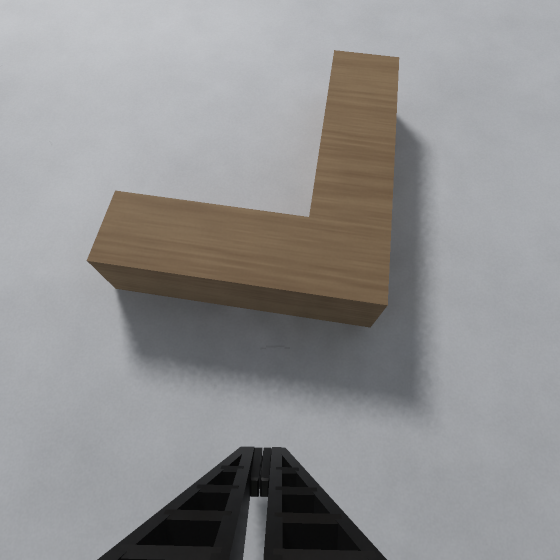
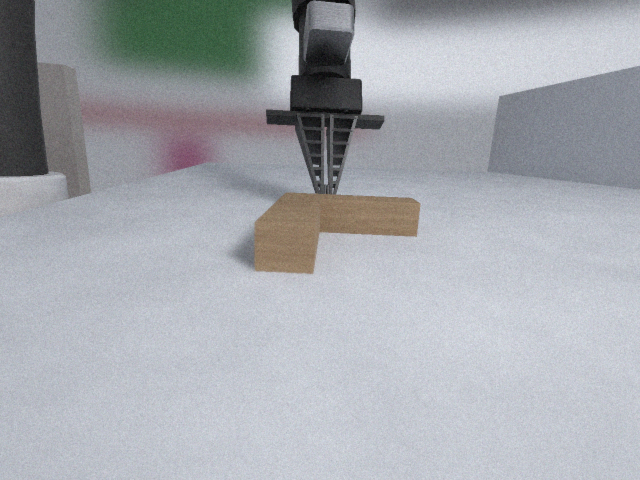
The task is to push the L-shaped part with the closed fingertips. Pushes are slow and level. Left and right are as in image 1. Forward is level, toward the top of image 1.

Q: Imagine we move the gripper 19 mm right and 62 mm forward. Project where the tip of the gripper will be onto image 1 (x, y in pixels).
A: [320, 260]

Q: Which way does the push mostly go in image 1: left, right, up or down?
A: up

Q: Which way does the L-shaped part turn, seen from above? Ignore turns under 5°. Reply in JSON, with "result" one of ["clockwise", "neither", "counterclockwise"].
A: {"result": "counterclockwise"}

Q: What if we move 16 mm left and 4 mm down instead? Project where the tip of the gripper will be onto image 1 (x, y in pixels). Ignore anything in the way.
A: [209, 454]
